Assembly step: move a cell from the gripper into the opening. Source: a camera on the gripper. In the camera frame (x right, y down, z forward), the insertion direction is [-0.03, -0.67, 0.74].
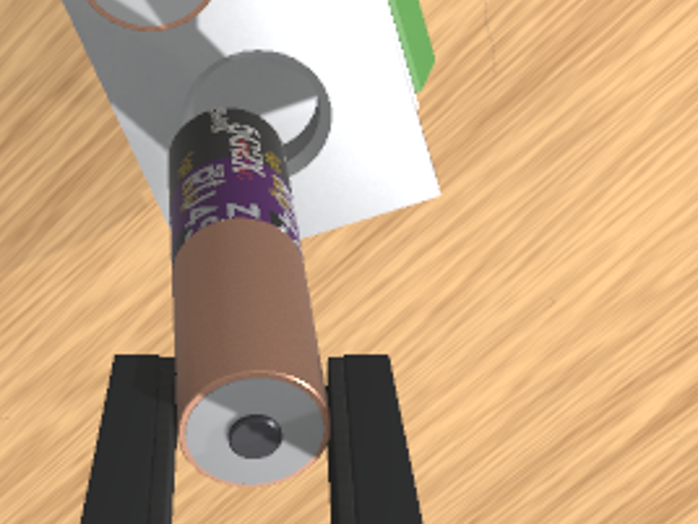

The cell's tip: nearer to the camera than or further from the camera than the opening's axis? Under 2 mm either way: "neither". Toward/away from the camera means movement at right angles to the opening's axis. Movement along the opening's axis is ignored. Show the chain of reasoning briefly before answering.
Tip at (226, 160), opening at (257, 119)
Gap along the axis ≈ 9.5 mm
Pushed straight in, it lands at (225, 129)
Its miss has a component of 8.4 px further from the camera
Scale that way ≈ 5.57 px/mm
Offset = 8.4 / 5.57 = 1.5 mm
Answer: neither
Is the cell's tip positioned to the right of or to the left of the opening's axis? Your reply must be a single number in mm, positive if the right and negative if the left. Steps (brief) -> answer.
Tip at (226, 160), opening at (257, 119)
Gap along the axis ≈ 9.5 mm
Pushed straight in, it lands at (225, 129)
Its miss has a component of 32.1 px to the left
Scale that way ≈ 6.24 px/mm
Offset = 32.1 / 6.24 = 5.1 mm
Answer: -5.1
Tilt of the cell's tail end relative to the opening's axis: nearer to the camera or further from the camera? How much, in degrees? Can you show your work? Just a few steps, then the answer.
Tip at (226, 160)
50 mm back along its center line: (246, 356)
If it were straight, that would be at (233, 365)
The difference has a component of 7.8 px nearer to the camera
At about 6.09 px/mm, that's 7.8 / 6.09 = 1.3 mm
Its tail end leans asin(1.3 / 50) = 1° that way, so its tip points further from the camera
Answer: Nearer, 1°
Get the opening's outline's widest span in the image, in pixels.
127 px
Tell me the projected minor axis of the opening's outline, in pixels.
113 px
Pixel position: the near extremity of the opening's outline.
(254, 60)
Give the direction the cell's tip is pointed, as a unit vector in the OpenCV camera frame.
[-0.07, -0.65, 0.76]
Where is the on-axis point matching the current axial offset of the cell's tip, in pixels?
(259, 150)
